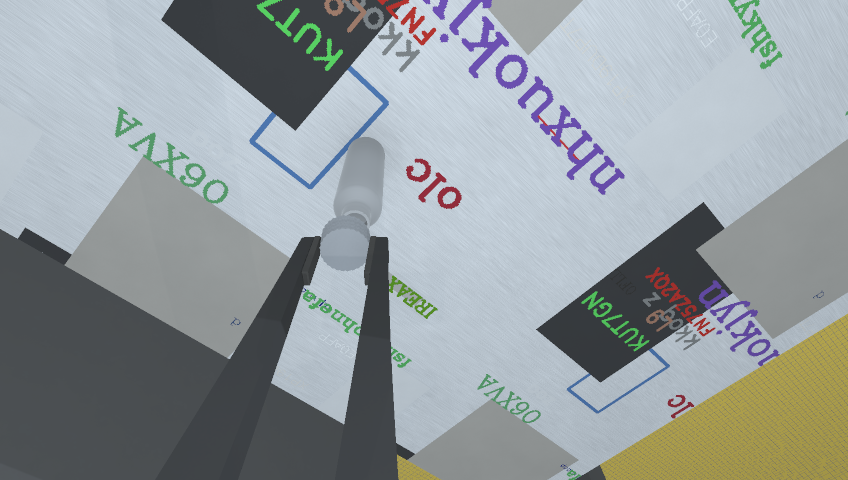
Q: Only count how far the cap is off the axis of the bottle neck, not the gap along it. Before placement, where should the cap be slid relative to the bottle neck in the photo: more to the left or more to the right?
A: It should be slid more to the right.
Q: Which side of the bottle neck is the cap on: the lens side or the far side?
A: the lens side
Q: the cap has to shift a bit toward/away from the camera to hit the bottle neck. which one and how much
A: away, 11.1 mm
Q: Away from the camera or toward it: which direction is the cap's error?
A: Toward the camera.
